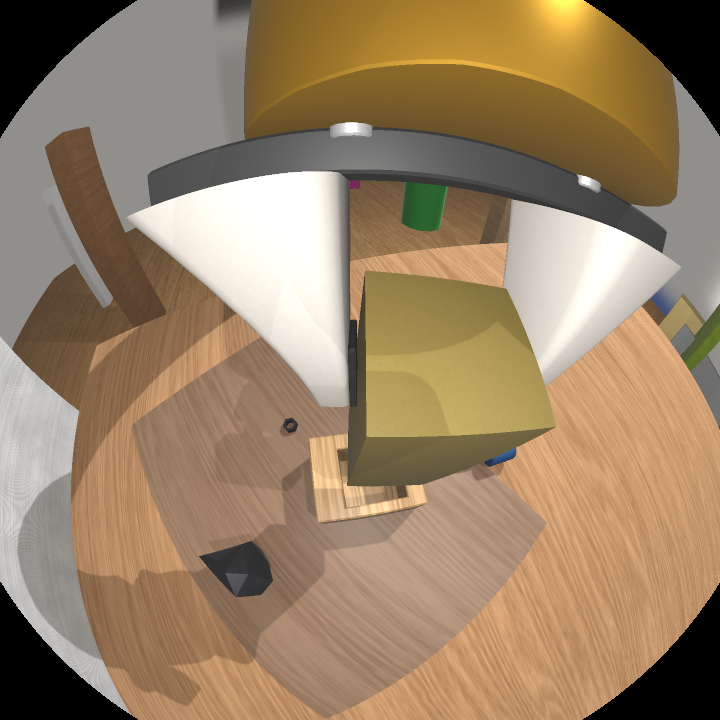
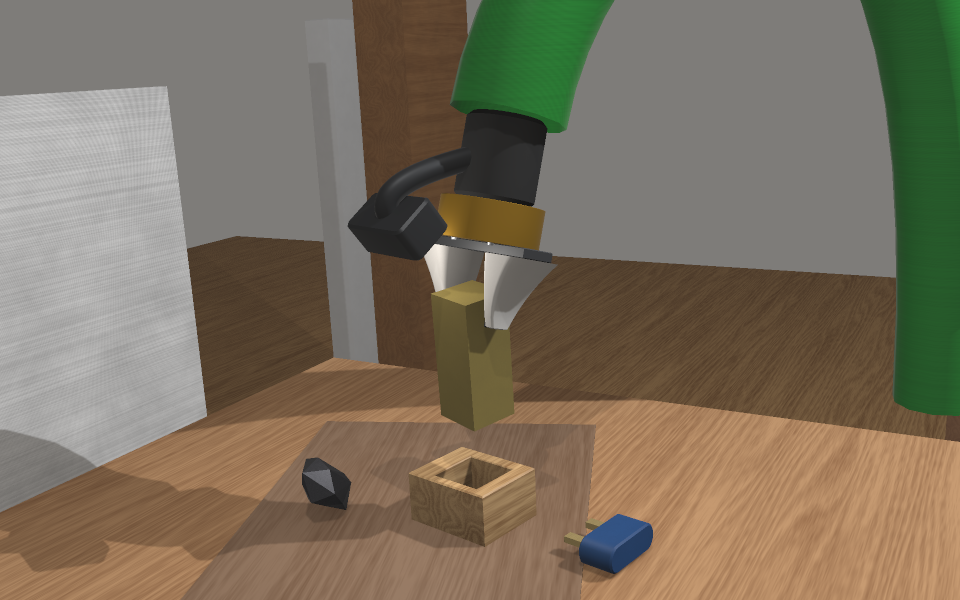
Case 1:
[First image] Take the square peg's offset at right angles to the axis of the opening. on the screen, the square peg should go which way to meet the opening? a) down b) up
a
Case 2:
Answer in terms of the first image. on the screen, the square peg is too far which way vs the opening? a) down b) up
b
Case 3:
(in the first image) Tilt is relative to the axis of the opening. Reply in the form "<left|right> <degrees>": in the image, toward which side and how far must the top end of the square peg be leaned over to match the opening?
left 4
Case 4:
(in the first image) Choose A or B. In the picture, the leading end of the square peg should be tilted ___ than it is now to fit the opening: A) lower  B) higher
A
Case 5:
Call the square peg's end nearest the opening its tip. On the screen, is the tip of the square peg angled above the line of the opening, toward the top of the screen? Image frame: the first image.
Yes
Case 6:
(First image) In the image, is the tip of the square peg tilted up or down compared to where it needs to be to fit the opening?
up
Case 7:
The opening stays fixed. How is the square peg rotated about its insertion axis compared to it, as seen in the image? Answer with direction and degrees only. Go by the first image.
clockwise 9 degrees
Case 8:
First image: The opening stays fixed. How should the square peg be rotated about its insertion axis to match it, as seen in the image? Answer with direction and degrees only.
counterclockwise 9 degrees
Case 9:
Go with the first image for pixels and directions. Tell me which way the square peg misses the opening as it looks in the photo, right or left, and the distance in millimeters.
Right, 3.9 millimeters
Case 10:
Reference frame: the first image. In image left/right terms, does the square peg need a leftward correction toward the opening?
Yes
